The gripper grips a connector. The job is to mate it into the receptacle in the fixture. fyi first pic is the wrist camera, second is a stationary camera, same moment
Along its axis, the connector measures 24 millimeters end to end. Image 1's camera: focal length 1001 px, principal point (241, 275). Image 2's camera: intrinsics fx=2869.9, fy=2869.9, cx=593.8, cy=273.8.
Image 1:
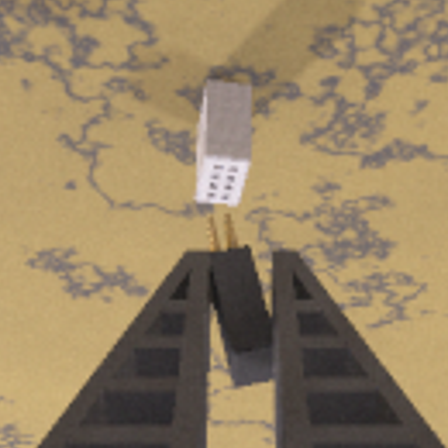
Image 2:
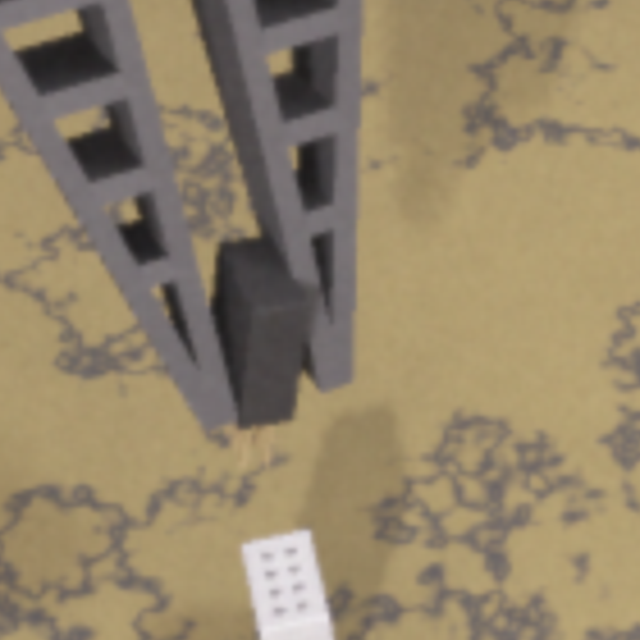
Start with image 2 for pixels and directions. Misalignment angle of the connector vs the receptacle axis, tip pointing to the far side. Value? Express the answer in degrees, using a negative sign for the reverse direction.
-2.7
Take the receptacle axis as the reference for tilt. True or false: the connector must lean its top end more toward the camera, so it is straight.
True
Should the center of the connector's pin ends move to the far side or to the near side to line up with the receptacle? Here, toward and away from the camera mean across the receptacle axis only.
near side
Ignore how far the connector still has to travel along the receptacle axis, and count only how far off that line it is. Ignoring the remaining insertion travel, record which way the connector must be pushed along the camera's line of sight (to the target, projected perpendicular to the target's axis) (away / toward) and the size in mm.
Toward, 7.6 mm
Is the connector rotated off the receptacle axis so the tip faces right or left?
left
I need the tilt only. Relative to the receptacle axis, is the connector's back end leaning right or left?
right
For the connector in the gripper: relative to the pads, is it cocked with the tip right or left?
left
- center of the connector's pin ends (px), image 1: (219, 230)
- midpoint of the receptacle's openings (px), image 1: (222, 182)
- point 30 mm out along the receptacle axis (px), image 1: (219, 343)
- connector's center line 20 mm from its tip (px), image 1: (249, 345)
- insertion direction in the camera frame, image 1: [0.01, -0.85, 0.53]
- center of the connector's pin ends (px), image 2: (242, 438)
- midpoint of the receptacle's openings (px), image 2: (284, 578)
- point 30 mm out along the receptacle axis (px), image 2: (249, 394)
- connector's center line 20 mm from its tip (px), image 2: (260, 298)
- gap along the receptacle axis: 15.0 mm
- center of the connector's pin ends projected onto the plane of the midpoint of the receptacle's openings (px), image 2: (260, 527)
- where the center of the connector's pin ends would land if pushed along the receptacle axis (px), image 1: (220, 152)
